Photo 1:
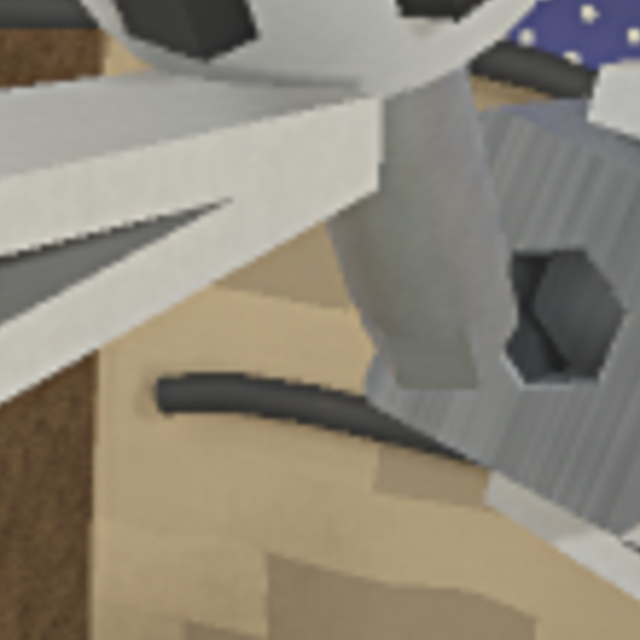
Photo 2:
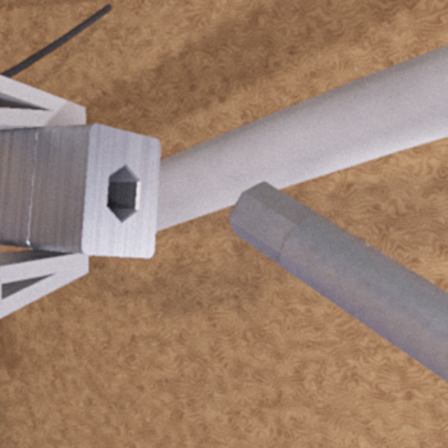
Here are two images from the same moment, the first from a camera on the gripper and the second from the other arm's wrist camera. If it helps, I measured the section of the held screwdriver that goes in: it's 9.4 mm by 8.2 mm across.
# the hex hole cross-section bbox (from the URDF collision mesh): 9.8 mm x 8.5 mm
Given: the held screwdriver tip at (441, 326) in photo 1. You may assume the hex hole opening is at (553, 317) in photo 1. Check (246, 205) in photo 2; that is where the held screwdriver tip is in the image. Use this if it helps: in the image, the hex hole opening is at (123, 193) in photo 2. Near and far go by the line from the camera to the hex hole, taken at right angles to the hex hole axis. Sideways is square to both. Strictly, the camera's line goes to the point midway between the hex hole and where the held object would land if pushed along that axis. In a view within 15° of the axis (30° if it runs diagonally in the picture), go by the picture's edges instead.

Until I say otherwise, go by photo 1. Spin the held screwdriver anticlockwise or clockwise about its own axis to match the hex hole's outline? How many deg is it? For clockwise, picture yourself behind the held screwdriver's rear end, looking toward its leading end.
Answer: clockwise, 0.1°

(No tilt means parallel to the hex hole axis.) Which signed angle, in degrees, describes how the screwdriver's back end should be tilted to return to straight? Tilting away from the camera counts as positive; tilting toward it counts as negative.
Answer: +19.7°

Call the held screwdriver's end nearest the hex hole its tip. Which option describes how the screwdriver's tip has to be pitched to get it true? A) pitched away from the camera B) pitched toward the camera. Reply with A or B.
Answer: B

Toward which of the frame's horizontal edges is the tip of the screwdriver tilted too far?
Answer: Toward the bottom edge

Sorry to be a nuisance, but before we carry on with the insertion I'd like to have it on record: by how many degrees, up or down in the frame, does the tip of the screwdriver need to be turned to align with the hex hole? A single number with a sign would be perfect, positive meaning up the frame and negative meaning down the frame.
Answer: +21.1°

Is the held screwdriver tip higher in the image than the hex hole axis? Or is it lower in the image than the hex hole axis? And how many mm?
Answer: higher, 1.5 mm

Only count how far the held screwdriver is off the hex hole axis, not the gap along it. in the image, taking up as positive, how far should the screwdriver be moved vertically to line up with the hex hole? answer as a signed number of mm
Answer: -1.5 mm

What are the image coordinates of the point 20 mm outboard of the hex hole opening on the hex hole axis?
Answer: (461, 347)

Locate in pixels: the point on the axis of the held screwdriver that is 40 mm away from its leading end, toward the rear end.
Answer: (363, 35)

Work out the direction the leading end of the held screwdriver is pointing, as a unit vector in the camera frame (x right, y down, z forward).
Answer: [0.17, 0.56, 0.81]

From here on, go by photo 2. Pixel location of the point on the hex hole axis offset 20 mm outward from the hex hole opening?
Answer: (226, 196)

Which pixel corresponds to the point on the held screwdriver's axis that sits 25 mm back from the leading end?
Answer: (396, 303)

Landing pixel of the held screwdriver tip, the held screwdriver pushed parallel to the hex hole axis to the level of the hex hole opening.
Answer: (126, 200)

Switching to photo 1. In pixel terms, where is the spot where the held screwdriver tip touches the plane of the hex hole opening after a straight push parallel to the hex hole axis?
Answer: (547, 294)

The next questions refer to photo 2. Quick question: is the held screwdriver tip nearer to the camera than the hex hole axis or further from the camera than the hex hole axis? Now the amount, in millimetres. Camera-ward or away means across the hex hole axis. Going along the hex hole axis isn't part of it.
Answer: further, 0.8 mm

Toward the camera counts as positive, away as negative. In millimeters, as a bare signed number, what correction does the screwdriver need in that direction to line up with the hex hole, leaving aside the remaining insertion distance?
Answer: 0.8
